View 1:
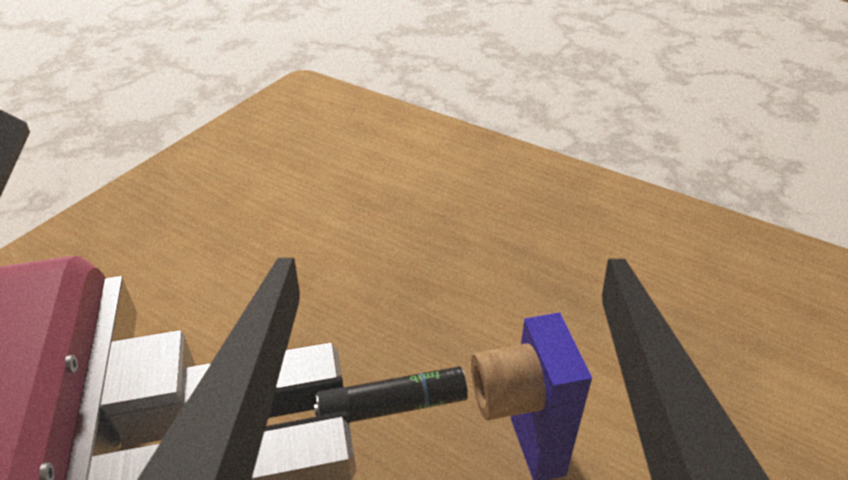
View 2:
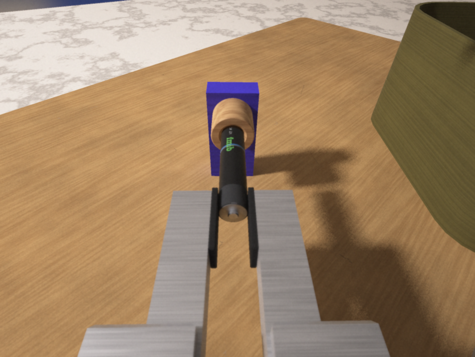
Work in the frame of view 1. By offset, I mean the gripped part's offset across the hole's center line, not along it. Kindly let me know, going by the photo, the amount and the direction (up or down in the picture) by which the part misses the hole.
Up, 2.0 mm

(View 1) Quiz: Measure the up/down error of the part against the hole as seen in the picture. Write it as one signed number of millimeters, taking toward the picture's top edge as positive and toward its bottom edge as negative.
+2.0 mm

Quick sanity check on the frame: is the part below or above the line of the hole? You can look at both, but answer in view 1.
Above

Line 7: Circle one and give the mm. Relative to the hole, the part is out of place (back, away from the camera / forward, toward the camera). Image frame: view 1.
Forward, toward the camera, 2.7 mm

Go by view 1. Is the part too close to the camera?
Yes.
